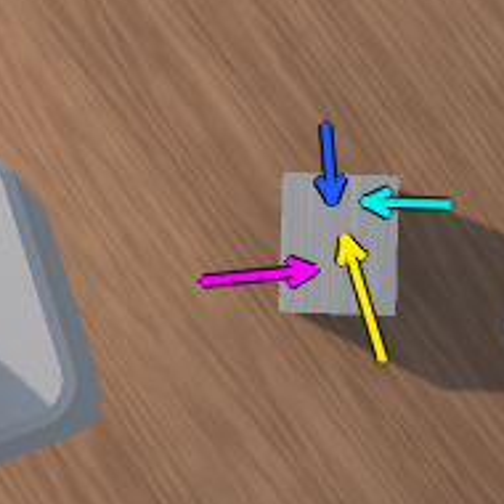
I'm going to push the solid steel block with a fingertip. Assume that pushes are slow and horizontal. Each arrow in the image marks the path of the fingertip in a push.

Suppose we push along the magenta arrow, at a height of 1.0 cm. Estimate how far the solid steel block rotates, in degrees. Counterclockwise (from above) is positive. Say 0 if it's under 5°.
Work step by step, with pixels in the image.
The push goes from [204, 281] to [312, 270].
In the image, it goes mostly right.
The center of mass is at [335, 243].
The push's line passes below the center of mass.
Pushing right, below the center of mass, turns it counterclockwise.
Answer: 29
